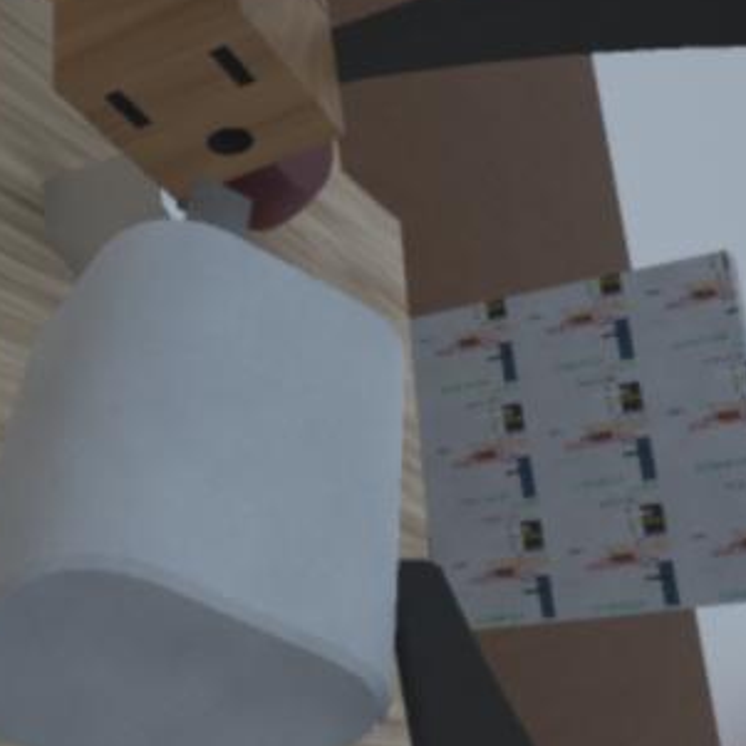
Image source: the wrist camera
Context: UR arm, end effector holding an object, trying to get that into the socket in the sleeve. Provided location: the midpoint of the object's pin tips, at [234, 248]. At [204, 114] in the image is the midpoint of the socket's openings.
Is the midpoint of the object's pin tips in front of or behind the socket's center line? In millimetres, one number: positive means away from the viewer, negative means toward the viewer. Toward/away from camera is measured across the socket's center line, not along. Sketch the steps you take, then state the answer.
Tip at [234, 248], socket at [204, 114]
Gap along the axis ≈ 12.9 mm
Pushed straight in, it lands at [226, 151]
Its miss has a component of 38.9 px away from the viewer
Scale that way ≈ 5.53 px/mm
Offset = 38.9 / 5.53 = 7.0 mm
So: 7.0
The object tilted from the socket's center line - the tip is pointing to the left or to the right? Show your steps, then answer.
Tip at [234, 248]
50 mm back along its center line: [160, 656]
If it were straight, that would be at [271, 723]
The difference has a component of 102.1 px to the left
At about 11.76 px/mm, that's 102.1 / 11.76 = 8.7 mm
Its rear end leans asin(8.7 / 50) = 10° that way, so its tip points to the right
So: right
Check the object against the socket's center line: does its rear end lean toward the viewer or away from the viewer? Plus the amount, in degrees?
toward, 17 degrees
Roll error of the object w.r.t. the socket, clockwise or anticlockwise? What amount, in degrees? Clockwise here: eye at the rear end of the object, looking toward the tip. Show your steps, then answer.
Across its tip, its midline runs from [168, 213] to [297, 282]
Matched to the socket, that would run from [196, 193] to [268, 299]
So it's rolled about 31° anticlockwise
So: anticlockwise, 31 degrees
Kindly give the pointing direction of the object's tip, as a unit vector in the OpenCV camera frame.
[0.14, -0.70, 0.71]
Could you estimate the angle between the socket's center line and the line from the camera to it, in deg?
52 degrees
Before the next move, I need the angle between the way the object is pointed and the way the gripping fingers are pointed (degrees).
15 degrees
